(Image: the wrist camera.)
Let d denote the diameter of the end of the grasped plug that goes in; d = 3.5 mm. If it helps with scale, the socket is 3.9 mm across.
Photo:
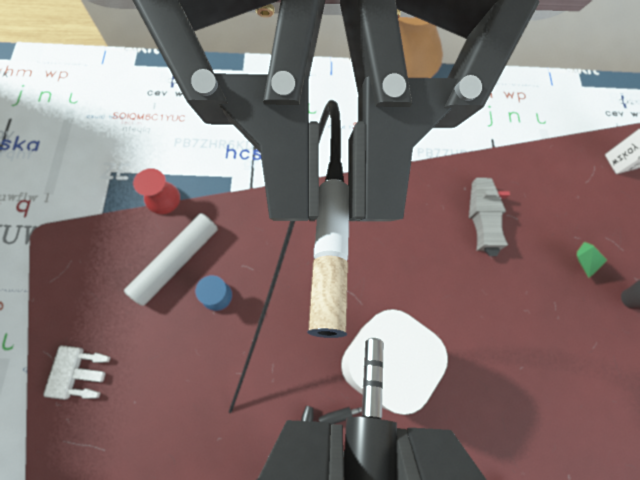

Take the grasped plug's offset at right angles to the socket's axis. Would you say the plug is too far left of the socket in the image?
No
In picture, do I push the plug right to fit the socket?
No
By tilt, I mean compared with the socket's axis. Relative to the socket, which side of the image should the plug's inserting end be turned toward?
Left
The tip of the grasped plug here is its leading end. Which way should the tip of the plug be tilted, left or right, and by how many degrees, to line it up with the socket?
Left, 2.5 degrees
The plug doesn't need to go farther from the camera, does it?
Yes, it does.
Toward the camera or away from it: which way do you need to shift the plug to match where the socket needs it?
Away
